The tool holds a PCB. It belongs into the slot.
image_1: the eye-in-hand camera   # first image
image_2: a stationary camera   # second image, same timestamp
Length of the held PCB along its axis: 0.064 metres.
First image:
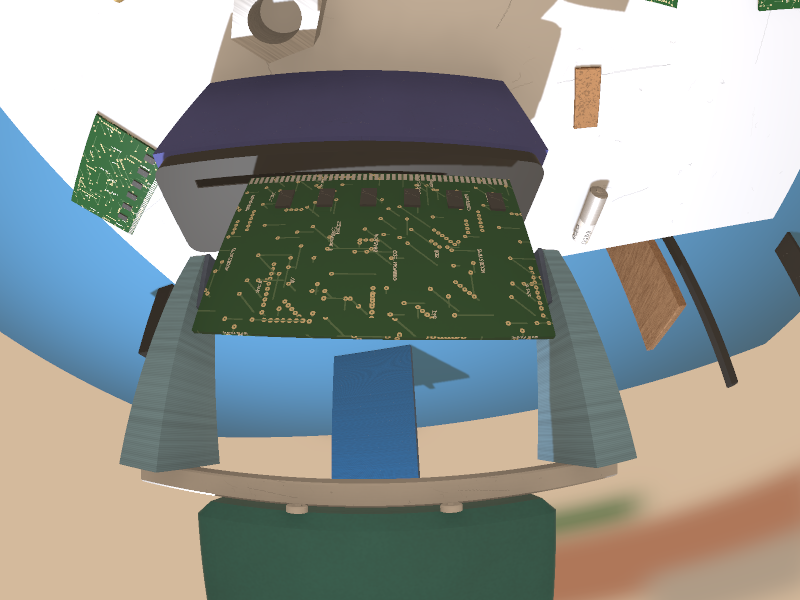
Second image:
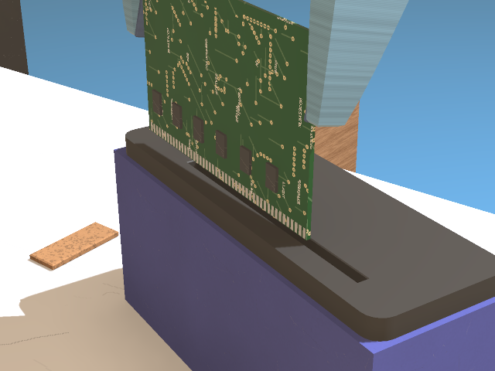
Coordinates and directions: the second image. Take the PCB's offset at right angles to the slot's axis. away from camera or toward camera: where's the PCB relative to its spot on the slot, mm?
away from camera, 18.2 mm
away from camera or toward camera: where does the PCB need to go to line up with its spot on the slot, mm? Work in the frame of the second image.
toward camera, 18.2 mm
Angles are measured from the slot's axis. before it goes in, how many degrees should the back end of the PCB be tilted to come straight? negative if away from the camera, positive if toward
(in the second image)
-2.7°
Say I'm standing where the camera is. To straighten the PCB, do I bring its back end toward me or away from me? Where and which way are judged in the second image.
Away
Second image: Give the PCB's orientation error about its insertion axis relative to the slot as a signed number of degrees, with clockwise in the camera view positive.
-2.2°
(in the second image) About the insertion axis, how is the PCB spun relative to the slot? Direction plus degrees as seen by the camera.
CCW 2.2°
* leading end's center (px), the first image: (378, 174)
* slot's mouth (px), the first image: (314, 175)
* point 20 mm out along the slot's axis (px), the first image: (307, 212)
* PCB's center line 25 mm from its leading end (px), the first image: (374, 222)
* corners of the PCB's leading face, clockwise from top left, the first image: (256, 177), (503, 178), (502, 182), (257, 180)
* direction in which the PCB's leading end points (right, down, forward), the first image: [0.00, -0.83, 0.56]
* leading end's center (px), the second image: (220, 178)
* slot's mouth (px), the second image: (266, 212)
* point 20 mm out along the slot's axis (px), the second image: (266, 155)
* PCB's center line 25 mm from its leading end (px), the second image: (220, 110)
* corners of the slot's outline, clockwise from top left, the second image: (188, 162), (197, 160), (366, 277), (356, 281)
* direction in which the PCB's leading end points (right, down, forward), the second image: [0.00, 0.88, 0.48]
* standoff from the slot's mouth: 3.7 mm
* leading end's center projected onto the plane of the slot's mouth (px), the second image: (221, 188)
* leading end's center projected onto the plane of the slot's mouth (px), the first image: (378, 168)
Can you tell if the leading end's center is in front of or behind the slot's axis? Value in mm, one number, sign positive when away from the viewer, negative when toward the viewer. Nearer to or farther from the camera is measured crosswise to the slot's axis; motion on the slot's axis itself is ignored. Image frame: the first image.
-5.8
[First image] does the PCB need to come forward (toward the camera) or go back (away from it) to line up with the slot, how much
back, 5.8 mm
